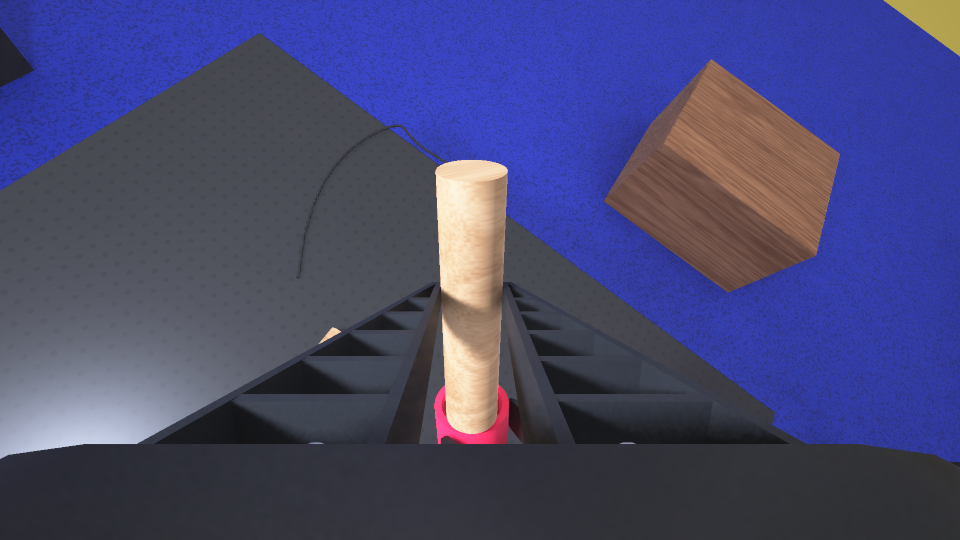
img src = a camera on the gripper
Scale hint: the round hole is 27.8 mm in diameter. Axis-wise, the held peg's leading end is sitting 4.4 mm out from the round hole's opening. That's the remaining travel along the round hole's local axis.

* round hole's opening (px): (471, 403)
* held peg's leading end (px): (471, 412)
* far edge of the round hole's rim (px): (471, 382)
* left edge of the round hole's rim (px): (443, 404)
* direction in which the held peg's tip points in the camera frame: [0.00, 0.86, 0.52]
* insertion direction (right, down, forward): [0.02, 0.85, 0.53]
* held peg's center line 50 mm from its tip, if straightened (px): (468, 329)
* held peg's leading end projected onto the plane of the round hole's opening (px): (471, 419)
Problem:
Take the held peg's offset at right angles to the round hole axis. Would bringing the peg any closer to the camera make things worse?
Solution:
Yes
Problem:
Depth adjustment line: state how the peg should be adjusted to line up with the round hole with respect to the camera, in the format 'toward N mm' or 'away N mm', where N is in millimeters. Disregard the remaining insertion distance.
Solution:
away 10 mm
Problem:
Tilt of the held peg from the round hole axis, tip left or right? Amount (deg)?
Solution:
left, 1.3 deg
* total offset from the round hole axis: 10 mm
